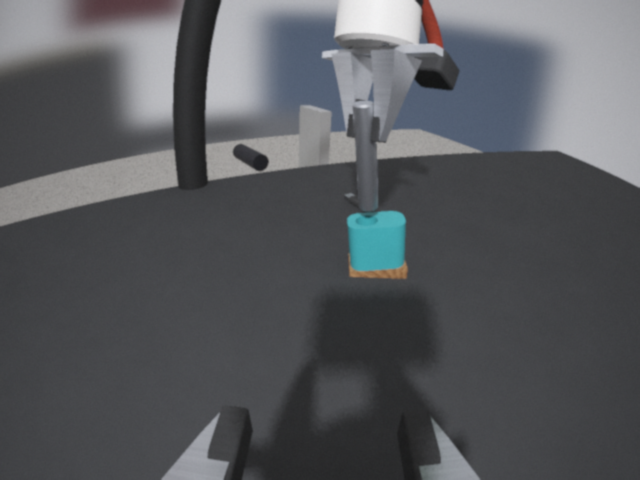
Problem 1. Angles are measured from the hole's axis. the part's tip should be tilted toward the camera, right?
yes

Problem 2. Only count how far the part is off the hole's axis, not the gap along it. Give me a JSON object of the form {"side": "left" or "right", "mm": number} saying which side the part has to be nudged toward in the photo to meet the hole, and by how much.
{"side": "left", "mm": 1.9}
